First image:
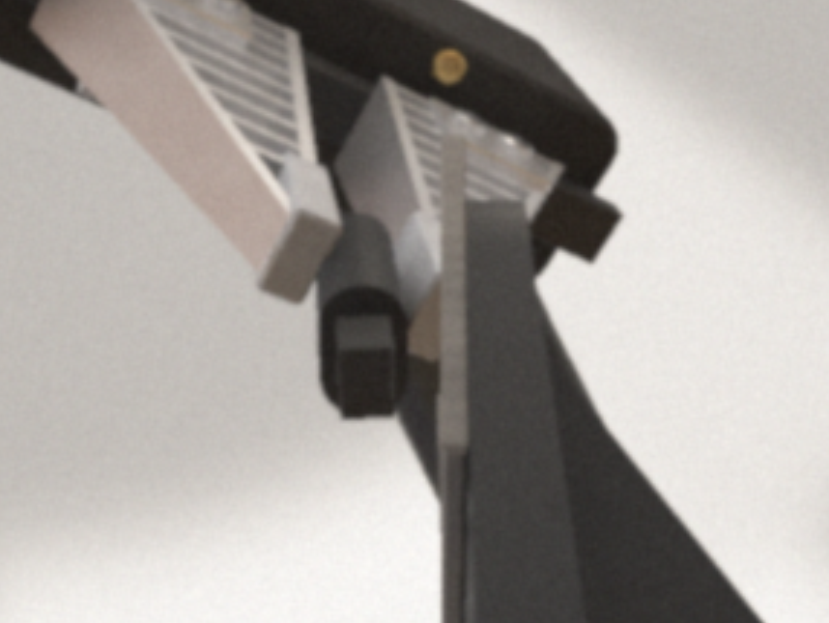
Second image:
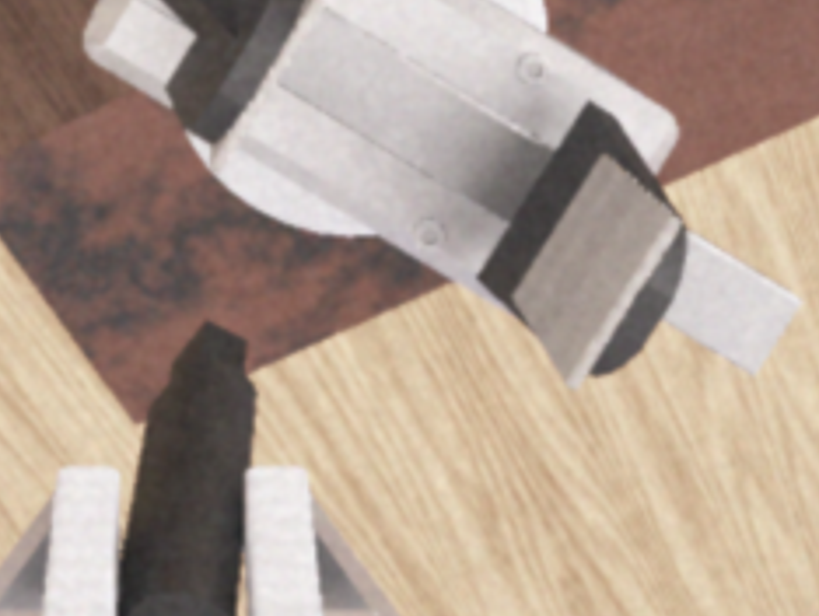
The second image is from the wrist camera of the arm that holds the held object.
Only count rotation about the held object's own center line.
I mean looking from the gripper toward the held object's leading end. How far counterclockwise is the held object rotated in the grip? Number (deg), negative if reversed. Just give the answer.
-29
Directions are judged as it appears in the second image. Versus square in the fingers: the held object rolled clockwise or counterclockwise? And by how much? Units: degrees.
clockwise, 29 degrees
